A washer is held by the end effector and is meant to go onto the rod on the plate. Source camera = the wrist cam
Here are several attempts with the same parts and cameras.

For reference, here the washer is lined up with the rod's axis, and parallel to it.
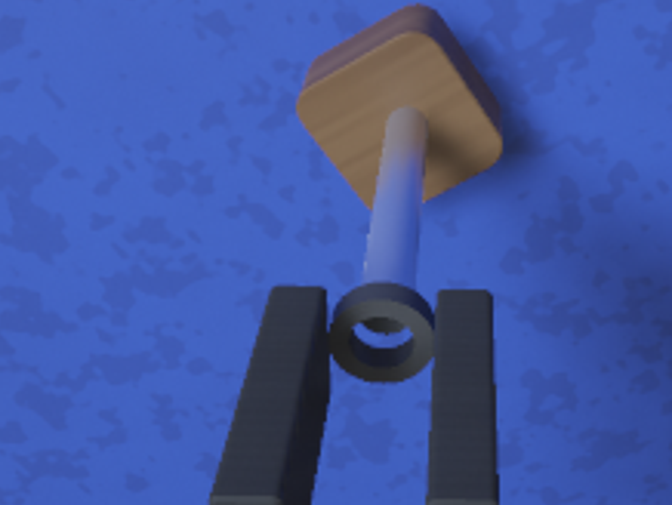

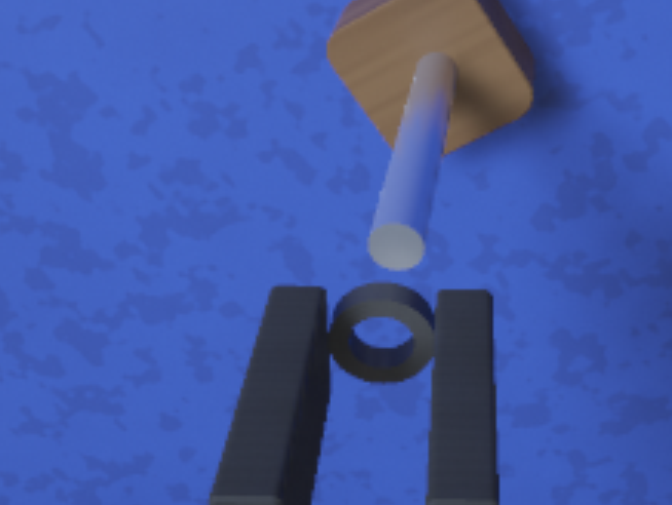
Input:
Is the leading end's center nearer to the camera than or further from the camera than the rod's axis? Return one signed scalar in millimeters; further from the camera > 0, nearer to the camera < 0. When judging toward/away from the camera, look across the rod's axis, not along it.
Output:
9.8

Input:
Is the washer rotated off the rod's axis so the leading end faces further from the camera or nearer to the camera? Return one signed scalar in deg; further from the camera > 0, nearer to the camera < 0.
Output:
2

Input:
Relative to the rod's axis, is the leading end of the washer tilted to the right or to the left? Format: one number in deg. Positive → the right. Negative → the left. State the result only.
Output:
-4

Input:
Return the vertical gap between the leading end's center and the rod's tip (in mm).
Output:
6.2

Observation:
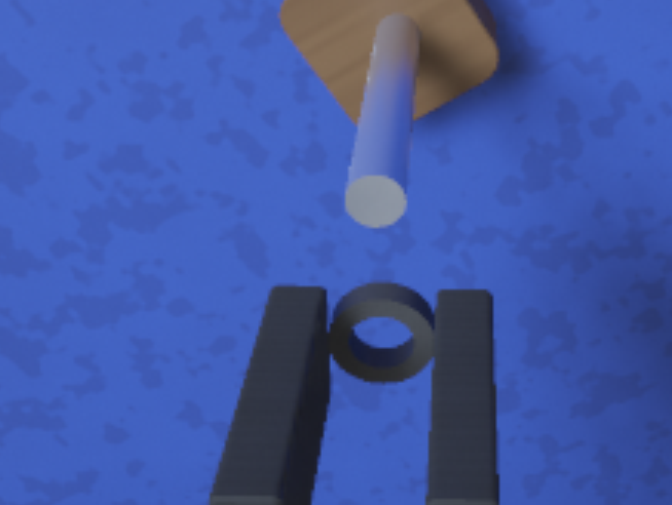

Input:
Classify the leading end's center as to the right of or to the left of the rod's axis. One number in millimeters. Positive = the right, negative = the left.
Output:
3.3

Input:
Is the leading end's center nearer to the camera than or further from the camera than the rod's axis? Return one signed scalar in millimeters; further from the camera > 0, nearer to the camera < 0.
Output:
21.5

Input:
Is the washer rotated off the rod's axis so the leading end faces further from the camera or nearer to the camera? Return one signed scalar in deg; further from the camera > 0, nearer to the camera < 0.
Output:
0

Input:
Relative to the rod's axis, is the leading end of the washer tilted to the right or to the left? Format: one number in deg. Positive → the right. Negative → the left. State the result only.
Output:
1

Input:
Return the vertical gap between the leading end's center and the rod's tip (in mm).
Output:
0.2

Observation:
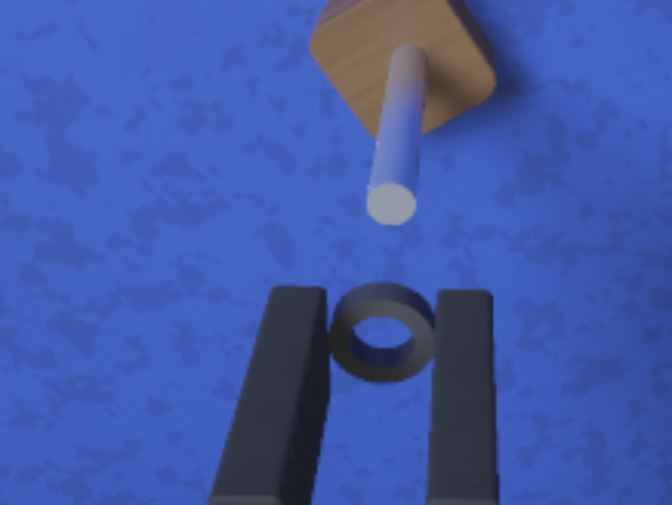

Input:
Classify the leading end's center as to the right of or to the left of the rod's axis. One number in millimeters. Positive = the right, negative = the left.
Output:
1.3

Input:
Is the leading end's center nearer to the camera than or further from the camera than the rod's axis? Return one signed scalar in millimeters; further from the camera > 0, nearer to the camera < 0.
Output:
2.7

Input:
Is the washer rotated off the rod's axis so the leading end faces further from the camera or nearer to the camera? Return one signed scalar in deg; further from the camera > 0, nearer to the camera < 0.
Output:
0

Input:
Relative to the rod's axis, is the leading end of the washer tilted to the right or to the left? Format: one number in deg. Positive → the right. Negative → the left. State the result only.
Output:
0

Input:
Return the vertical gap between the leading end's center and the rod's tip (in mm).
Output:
29.0

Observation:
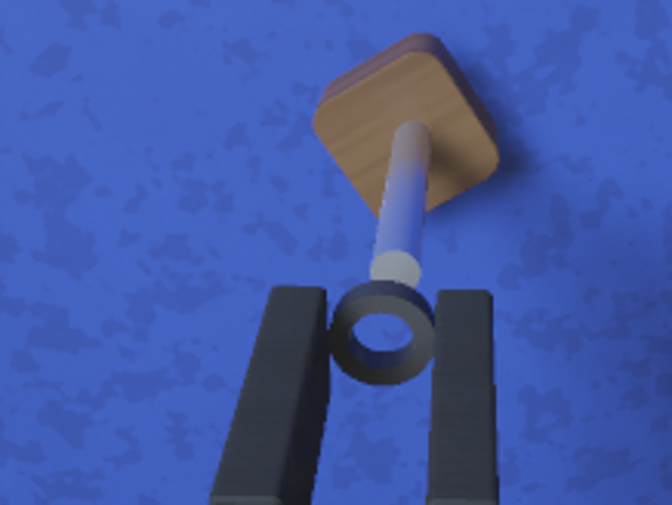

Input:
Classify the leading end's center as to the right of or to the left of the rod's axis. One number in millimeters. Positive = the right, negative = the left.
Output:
-0.7

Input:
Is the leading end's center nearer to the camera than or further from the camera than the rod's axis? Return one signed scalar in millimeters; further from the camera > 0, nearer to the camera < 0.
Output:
-3.8

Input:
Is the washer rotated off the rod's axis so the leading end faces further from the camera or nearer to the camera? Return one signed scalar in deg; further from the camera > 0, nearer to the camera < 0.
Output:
0

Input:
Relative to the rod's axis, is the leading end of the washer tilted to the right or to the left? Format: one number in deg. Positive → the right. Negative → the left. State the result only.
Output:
0

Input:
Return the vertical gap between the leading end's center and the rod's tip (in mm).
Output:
22.0

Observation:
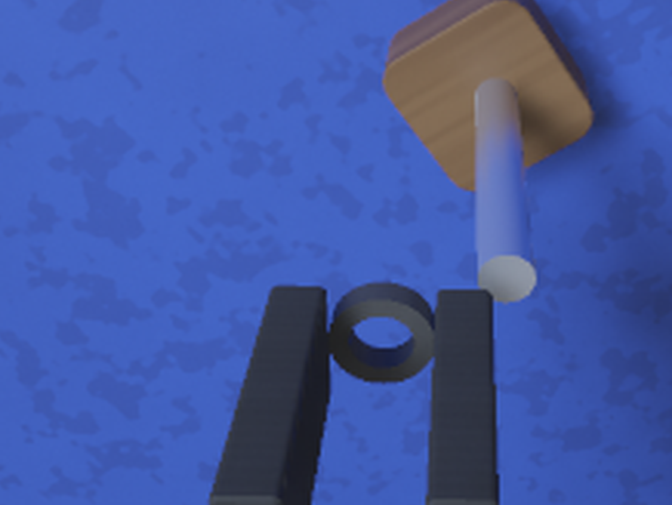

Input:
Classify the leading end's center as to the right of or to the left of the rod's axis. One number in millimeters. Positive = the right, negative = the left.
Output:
-18.3

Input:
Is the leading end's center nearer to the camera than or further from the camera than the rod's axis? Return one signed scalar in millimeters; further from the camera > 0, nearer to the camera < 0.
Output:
8.0

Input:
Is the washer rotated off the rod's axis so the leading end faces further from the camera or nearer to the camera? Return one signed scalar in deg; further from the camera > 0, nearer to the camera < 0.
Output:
0

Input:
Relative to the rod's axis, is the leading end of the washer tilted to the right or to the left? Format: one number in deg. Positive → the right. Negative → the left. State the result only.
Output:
0

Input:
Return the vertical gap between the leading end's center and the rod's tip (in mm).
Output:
1.2

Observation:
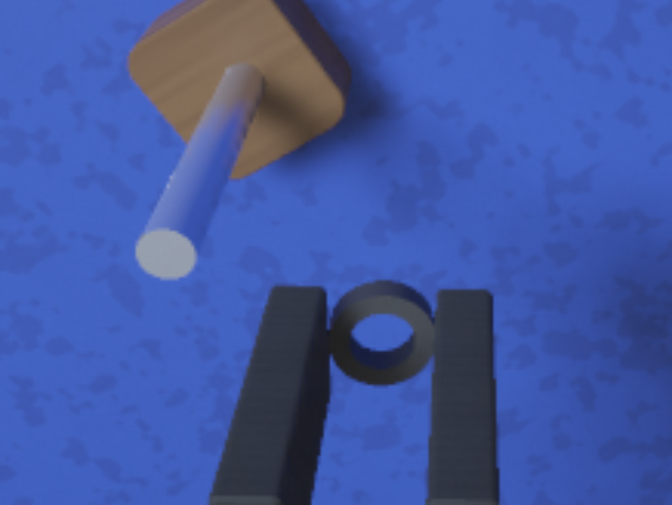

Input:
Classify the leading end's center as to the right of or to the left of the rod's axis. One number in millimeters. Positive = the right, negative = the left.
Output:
33.8

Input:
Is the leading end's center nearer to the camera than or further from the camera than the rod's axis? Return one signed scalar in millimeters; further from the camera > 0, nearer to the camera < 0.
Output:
2.4

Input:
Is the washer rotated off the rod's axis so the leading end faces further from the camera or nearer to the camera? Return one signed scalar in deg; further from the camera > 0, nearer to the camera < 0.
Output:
5

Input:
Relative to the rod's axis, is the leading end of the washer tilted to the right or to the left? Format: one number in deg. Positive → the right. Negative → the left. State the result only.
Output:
-3

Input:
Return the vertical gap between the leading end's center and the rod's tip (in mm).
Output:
1.7

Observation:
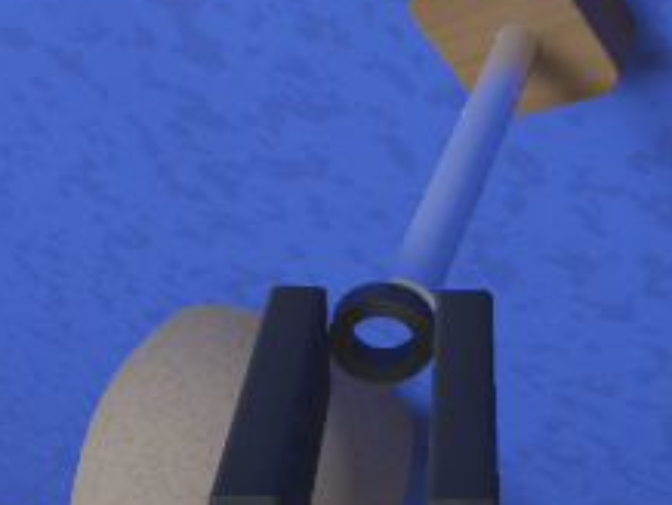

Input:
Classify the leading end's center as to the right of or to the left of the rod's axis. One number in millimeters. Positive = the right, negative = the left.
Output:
-1.9

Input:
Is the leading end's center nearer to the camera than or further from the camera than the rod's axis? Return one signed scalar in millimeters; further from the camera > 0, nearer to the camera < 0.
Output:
-0.1

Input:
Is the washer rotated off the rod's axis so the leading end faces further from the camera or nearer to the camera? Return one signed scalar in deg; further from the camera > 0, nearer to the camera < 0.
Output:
24

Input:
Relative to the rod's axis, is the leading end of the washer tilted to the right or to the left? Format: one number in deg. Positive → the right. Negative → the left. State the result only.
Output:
-11

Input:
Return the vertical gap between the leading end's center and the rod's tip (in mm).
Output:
6.1
